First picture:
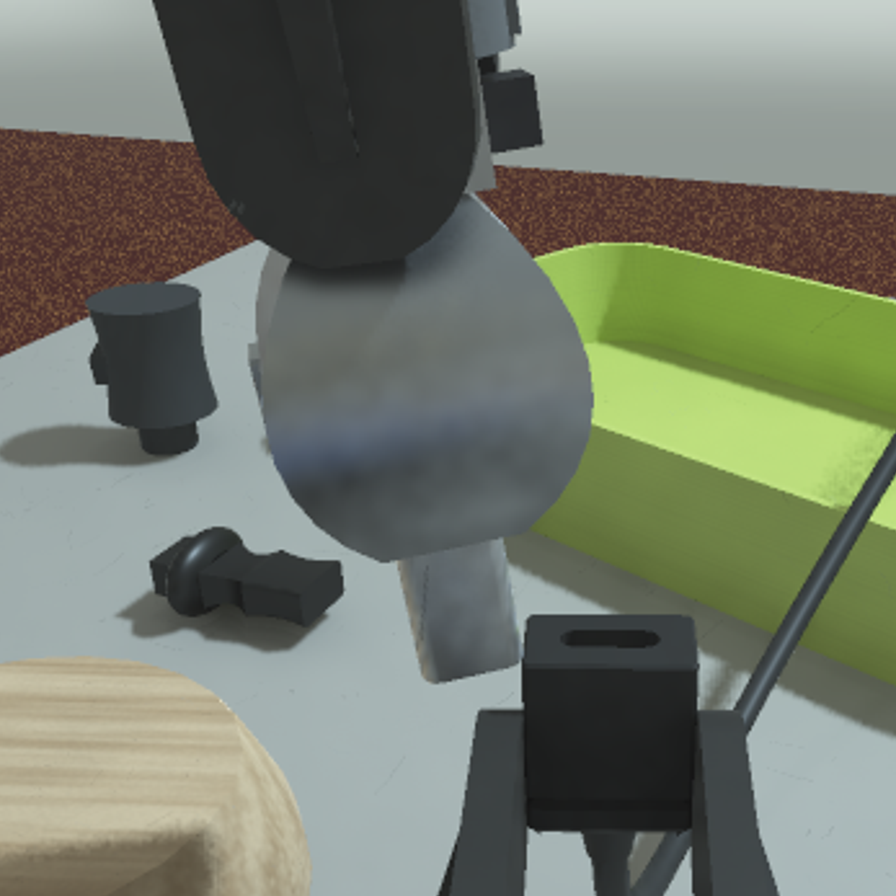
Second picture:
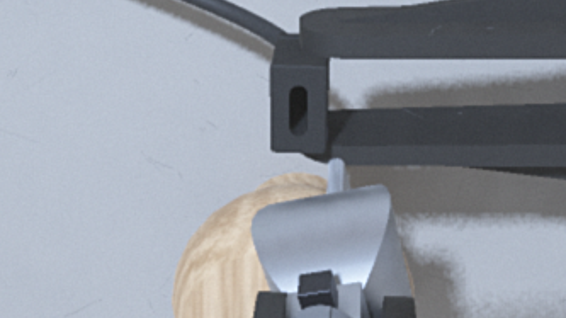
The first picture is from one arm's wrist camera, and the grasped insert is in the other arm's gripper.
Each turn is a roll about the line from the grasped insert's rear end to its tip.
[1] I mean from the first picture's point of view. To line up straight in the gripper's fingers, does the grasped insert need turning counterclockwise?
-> No
